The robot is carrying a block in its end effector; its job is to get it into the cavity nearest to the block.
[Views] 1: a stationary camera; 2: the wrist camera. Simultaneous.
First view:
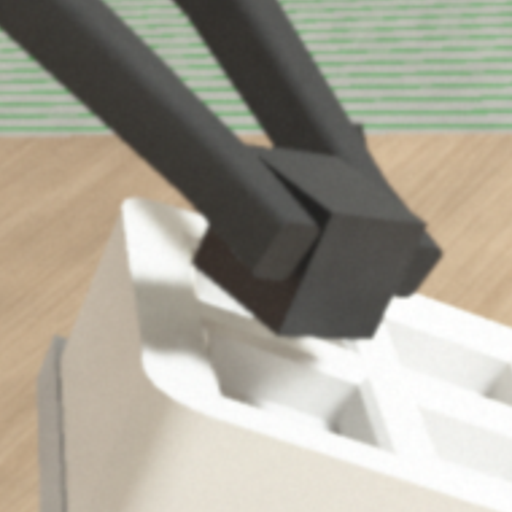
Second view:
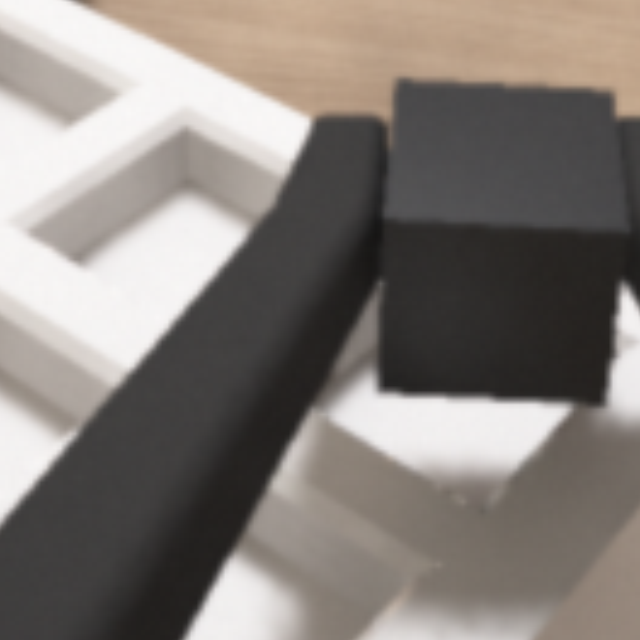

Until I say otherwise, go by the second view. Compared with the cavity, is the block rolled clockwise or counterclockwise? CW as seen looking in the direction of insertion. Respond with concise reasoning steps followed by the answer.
Across its leading end, its midline runs from (381, 314) to (600, 326)
Matched to the cavity, that would run from (404, 273) to (584, 370)
So it's rolled about 35° counterclockwise
So: counterclockwise
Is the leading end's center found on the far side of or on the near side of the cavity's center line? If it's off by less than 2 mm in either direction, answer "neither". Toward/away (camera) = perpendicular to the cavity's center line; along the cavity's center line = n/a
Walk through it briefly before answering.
The second view: leading end at (491, 320), cavity at (448, 356)
The first view: leading end at (282, 303), cavity at (296, 384)
Let g be the gap along the axis, d the offset away from the second view's camera, and s the offset to the right in the second view
s ≈ 4.1 mm
In the second view it looks 3.7 mm out along the axis: 0.73 g + 0.69 d - 0.01 s = 3.7
In the first view it looks 10.5 mm out along the axis: 0.94 g - 0.23 d - 0.26 s = 10.5
Solving: g = 10.8 mm, d = -6.0 mm
So: near side
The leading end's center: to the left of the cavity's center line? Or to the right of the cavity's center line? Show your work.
Leading end at (491, 320), cavity at (448, 356)
Gap along the axis ≈ 10.9 mm
Pushed straight in, it lands at (484, 401)
Its miss has a component of 39.3 px right
Scale that way ≈ 9.63 px/mm
Offset = 39.3 / 9.63 = 4.1 mm
So: right
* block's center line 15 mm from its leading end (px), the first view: (320, 218)
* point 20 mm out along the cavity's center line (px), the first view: (347, 273)
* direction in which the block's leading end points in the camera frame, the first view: [-0.42, 0.83, 0.36]
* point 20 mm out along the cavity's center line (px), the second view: (458, 206)
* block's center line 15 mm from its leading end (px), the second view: (501, 200)
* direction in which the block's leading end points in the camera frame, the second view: [-0.05, 0.88, 0.47]
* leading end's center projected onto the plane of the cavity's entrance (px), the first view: (255, 363)
